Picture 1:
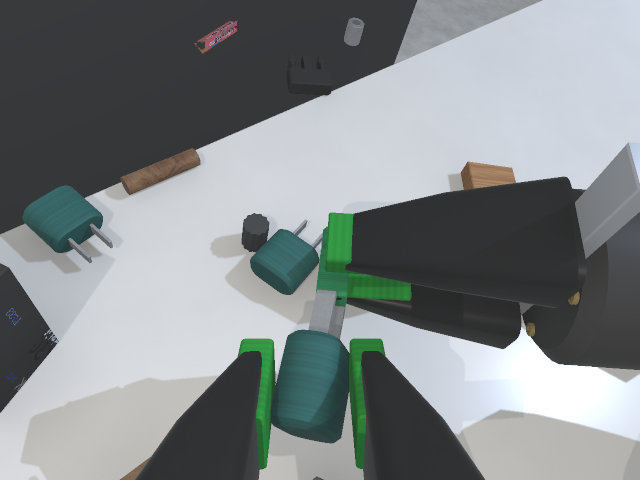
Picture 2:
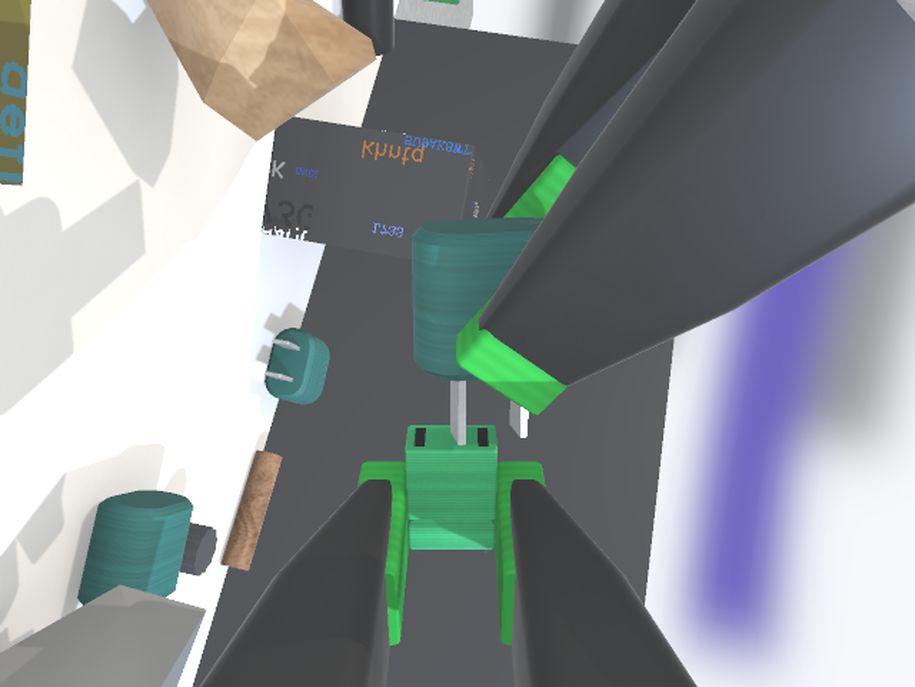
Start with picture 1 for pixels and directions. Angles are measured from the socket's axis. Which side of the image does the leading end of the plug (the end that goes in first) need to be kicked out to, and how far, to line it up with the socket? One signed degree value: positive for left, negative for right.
5°
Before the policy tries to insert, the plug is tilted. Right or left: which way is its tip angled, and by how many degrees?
Right, 5 degrees
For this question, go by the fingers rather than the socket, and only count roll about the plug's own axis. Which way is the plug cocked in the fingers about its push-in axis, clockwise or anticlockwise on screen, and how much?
anticlockwise, 15°
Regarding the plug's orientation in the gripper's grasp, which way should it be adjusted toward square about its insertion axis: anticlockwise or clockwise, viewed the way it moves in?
Clockwise
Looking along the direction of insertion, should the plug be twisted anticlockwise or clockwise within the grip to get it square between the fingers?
clockwise
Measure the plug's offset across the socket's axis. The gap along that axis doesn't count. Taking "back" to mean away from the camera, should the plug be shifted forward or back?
back
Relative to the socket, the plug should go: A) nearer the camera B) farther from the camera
B
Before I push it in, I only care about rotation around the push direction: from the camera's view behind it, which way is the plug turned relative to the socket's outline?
Counterclockwise
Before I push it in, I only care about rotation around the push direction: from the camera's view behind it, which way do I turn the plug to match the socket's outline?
Clockwise
